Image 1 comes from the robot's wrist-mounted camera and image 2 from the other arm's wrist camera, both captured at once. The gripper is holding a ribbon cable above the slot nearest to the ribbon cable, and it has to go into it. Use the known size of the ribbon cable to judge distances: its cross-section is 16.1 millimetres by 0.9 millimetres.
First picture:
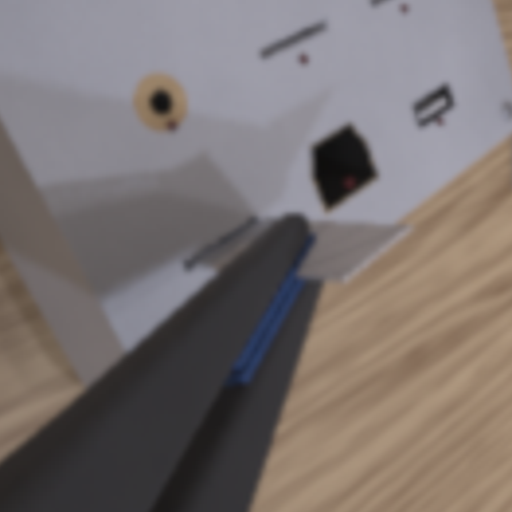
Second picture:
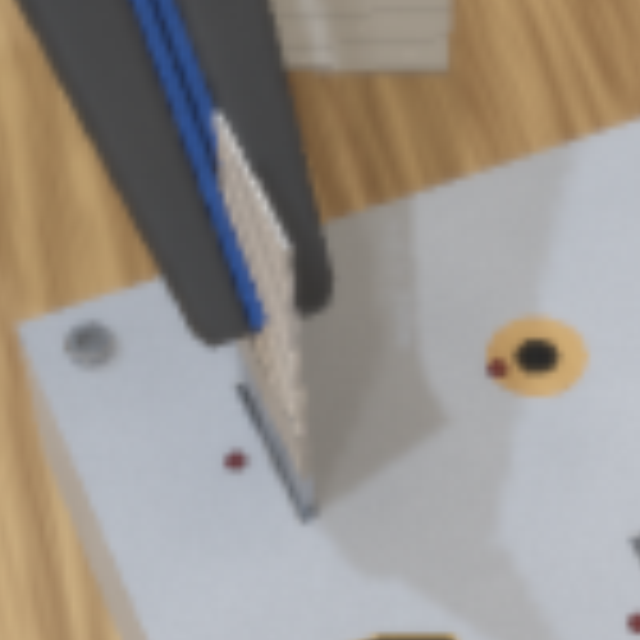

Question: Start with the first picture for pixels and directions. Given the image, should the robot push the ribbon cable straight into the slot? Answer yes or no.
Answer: Yes. It's lined up and straight, so slide it straight in.
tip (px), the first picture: (232, 242)
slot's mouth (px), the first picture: (224, 242)
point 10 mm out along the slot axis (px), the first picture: (262, 245)
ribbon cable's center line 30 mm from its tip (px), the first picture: (358, 251)
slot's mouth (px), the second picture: (277, 447)
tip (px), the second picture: (276, 437)
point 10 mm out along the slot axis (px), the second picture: (269, 379)
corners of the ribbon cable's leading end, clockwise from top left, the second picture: (240, 374), (250, 370), (314, 503), (304, 506)
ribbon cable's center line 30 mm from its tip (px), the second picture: (255, 216)
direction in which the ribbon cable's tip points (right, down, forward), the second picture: [0.00, 0.67, 0.74]
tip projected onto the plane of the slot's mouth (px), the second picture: (278, 450)
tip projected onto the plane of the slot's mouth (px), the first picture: (225, 241)

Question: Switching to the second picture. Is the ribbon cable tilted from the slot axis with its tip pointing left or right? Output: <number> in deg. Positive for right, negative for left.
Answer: -0.3
